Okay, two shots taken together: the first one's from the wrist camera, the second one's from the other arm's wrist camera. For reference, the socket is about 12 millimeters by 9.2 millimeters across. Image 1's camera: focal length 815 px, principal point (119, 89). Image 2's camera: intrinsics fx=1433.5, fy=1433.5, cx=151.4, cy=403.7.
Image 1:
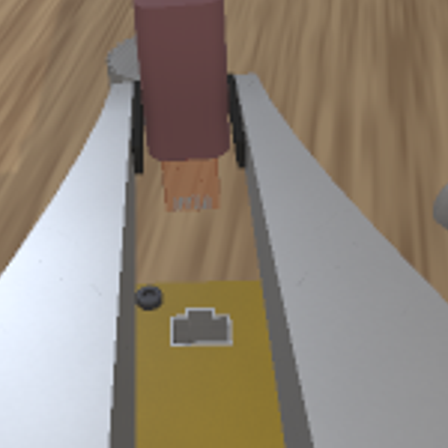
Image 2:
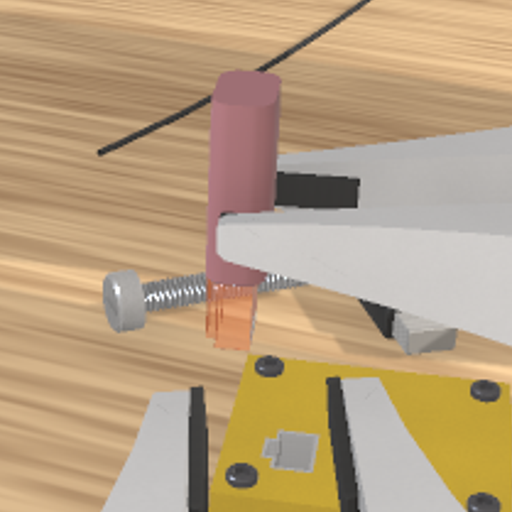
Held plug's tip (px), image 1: (192, 201)
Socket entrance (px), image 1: (200, 330)
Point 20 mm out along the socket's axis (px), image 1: (195, 263)
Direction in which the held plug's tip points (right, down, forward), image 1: [0.10, 0.85, 0.52]
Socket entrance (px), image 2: (295, 451)
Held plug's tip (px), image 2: (235, 334)
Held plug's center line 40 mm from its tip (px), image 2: (244, 141)
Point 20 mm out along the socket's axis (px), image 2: (301, 367)
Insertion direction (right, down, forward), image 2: [-0.01, 0.83, 0.56]
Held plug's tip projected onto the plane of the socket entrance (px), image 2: (230, 443)
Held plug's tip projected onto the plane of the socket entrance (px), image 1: (198, 286)
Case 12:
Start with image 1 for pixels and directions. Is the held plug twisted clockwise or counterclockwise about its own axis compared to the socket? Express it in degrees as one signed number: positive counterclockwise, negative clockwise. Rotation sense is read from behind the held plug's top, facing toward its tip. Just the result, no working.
2
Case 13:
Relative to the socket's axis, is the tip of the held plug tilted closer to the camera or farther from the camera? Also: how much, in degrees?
0 deg
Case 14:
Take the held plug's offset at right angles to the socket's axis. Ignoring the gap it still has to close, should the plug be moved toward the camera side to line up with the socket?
Yes
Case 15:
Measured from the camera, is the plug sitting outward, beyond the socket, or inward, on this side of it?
Outward
